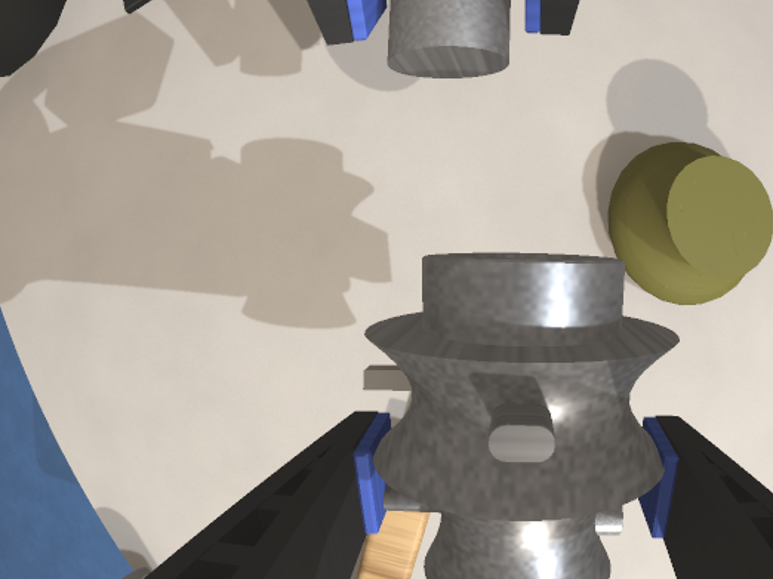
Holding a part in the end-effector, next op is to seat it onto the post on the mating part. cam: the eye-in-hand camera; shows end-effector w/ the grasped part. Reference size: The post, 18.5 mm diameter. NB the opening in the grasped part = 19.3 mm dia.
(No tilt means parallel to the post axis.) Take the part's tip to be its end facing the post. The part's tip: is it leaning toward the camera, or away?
away
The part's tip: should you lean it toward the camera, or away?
toward
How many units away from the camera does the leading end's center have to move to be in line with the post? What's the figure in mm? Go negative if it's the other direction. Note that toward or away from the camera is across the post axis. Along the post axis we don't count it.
6.1
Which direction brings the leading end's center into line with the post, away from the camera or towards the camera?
Away
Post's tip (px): (448, 63)
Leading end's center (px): (523, 255)
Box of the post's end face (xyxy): [387, 46, 508, 78]
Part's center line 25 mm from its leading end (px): (520, 420)
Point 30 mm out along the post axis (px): (445, 252)
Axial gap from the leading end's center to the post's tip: 30.0 mm
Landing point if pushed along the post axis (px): (527, 53)
